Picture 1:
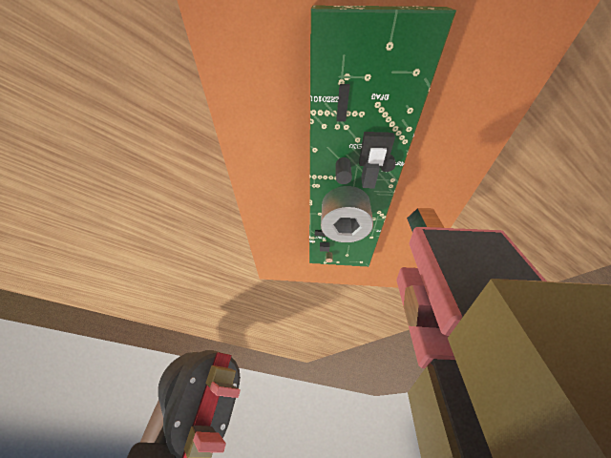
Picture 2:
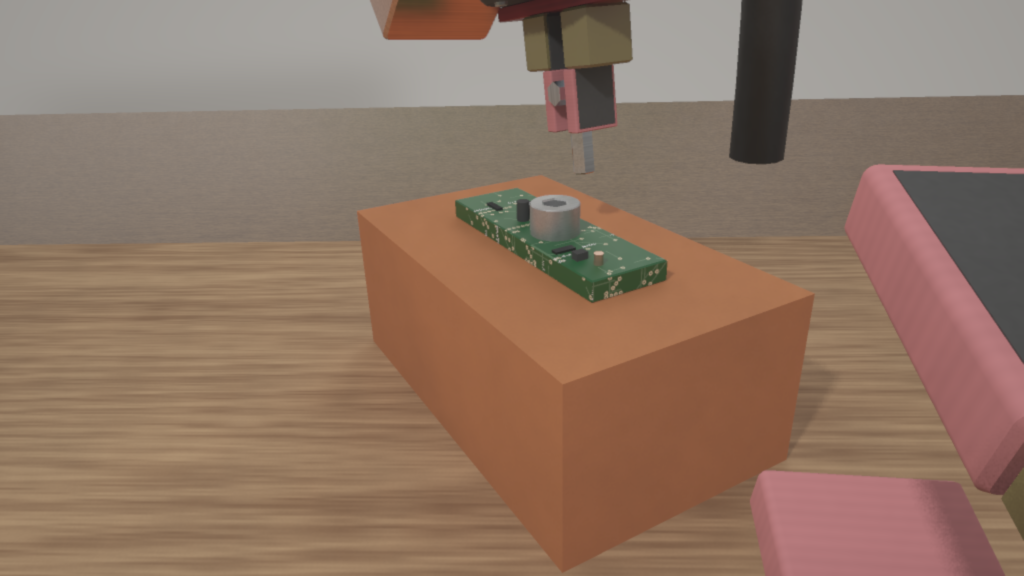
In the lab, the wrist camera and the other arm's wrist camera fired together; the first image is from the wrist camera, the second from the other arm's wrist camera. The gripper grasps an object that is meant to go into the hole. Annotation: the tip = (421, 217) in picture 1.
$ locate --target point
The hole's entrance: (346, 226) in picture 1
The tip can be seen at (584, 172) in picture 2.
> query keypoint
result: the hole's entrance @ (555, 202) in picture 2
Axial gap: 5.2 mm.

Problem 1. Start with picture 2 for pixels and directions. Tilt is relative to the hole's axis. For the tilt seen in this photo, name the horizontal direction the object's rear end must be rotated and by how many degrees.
Right, 5.2°

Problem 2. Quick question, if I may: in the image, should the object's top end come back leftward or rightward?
It should come back 5.2° rightward.
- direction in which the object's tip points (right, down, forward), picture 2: [0.11, 0.95, 0.30]

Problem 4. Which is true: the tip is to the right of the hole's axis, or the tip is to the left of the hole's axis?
right

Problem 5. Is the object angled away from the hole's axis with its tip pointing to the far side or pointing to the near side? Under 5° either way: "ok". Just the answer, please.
near side

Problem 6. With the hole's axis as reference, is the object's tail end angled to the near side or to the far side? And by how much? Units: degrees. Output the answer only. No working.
far side, 6.7°
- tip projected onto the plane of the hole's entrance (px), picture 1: (417, 206)

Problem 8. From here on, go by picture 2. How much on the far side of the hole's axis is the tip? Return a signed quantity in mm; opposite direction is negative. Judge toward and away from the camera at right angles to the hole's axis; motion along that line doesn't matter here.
22
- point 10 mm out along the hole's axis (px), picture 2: (554, 177)
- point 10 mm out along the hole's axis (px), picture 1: (347, 248)
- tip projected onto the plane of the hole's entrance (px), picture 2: (584, 185)
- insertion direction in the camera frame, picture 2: [0.03, 0.91, 0.42]
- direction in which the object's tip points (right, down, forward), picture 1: [0.08, -0.62, 0.78]
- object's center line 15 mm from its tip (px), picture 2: (581, 135)
